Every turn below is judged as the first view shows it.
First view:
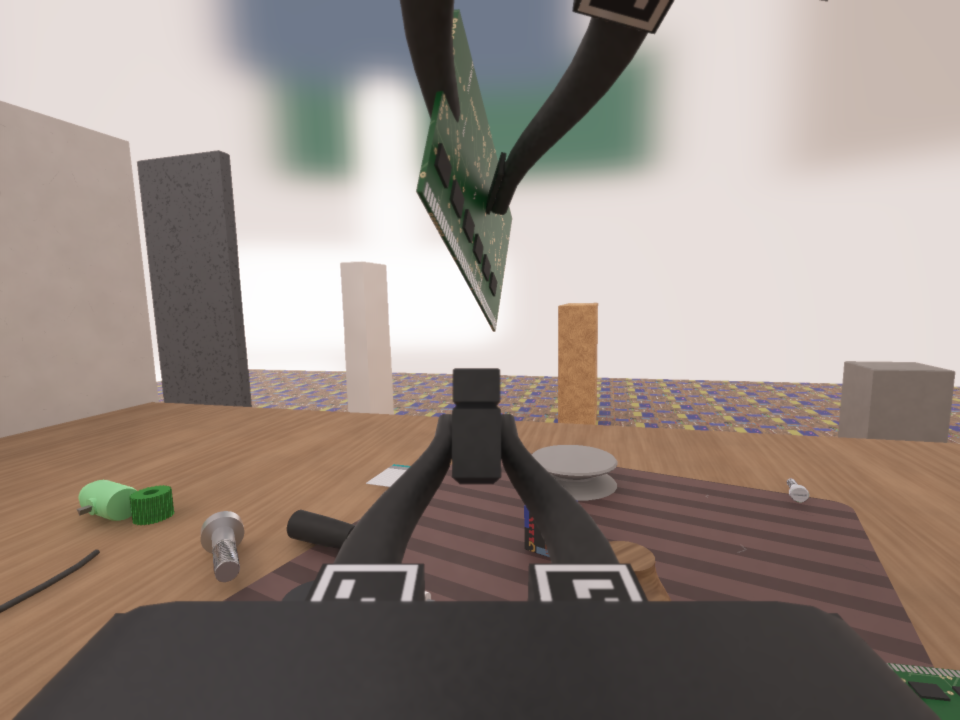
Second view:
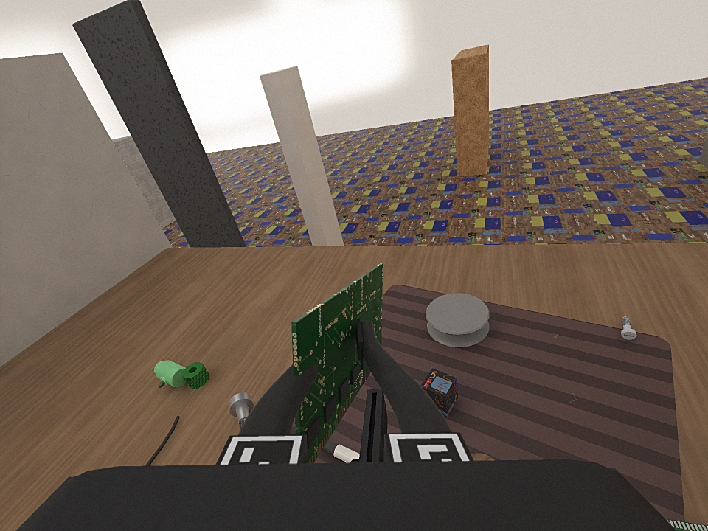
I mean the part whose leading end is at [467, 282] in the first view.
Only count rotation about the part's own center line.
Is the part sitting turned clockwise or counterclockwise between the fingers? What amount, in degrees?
counterclockwise, 21°
